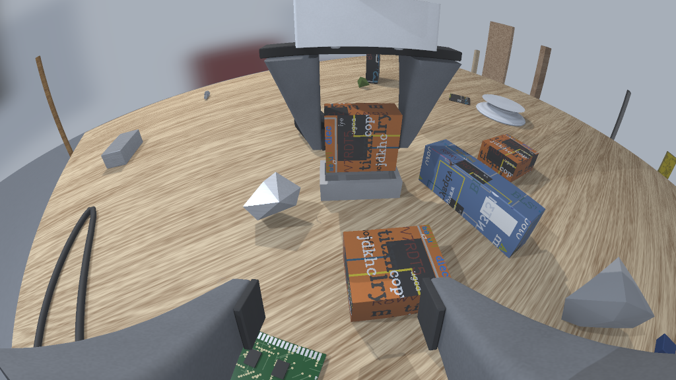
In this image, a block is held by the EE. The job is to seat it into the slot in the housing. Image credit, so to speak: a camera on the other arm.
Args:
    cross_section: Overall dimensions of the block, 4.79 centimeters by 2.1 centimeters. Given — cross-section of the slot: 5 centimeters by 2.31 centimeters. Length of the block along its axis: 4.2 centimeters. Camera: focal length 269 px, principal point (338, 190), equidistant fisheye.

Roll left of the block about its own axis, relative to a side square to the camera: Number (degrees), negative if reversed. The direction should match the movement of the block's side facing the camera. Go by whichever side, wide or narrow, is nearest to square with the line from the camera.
-8
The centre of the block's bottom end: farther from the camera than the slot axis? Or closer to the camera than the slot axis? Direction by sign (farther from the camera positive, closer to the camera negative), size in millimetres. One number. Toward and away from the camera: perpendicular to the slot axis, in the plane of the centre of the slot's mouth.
1.0
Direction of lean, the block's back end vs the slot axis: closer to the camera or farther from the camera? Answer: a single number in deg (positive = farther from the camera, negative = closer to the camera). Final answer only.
0
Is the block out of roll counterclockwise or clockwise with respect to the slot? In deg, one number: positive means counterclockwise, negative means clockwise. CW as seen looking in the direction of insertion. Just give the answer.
0
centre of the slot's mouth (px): (359, 170)
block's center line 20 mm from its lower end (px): (360, 138)
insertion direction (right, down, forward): [0.01, 0.78, 0.63]
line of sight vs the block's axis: 57°
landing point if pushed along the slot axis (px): (359, 169)
